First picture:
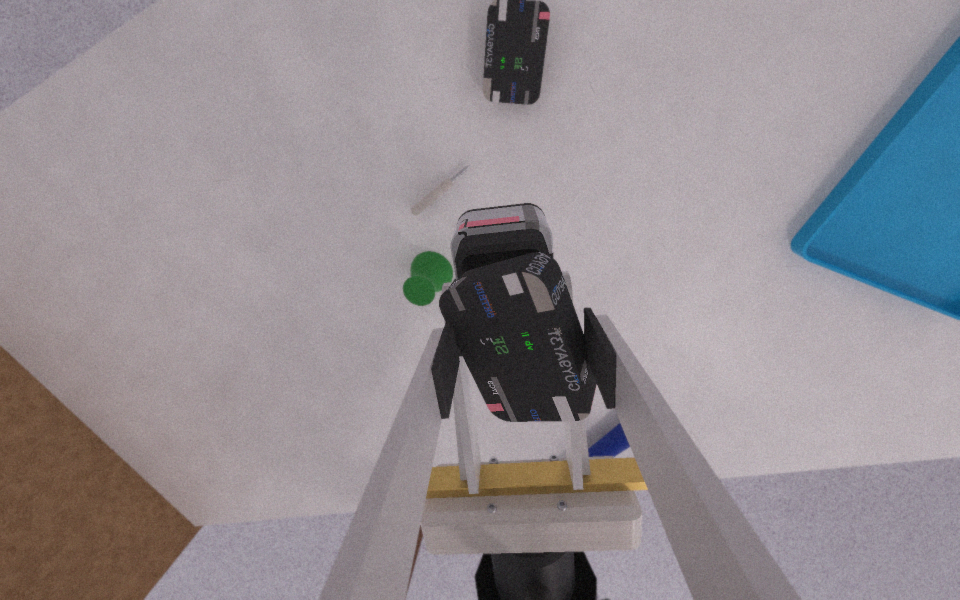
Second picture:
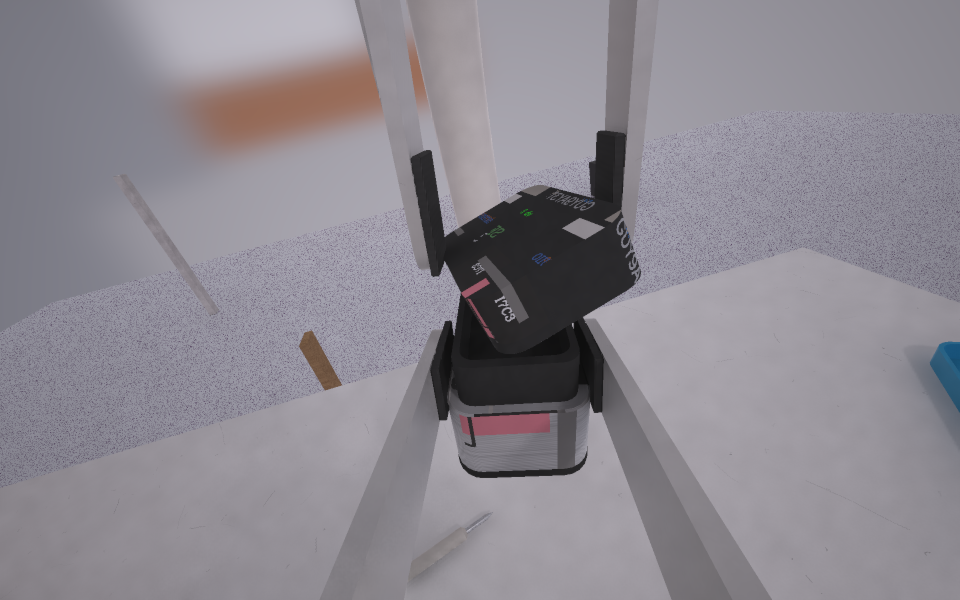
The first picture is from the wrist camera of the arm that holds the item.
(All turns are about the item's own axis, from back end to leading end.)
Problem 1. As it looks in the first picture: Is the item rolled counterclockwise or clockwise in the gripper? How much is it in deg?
17.2 degrees counterclockwise
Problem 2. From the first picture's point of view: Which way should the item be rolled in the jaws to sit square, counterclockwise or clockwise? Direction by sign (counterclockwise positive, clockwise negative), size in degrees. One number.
-17.2
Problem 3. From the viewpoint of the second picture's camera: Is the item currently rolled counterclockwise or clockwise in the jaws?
Counterclockwise
